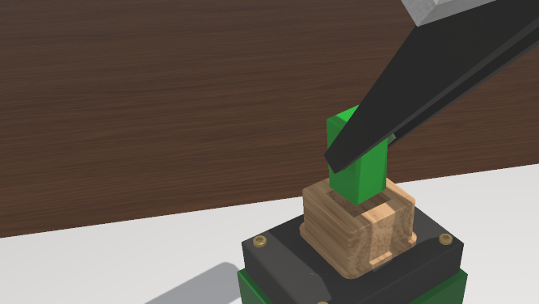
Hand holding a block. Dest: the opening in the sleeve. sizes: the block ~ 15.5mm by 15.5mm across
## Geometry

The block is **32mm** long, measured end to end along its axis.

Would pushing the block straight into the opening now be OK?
No. Twist the block 4° clockwise, as seen from its back end. Then push it straight in.
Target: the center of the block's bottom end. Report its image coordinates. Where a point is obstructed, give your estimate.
(357, 189)
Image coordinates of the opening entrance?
(358, 194)
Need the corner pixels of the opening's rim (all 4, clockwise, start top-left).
(325, 191), (362, 175), (391, 197), (354, 215)
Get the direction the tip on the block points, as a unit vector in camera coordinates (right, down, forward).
[-0.02, 0.78, 0.63]
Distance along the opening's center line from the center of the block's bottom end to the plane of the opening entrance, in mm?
2.4 mm
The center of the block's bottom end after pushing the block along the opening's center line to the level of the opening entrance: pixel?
(357, 194)
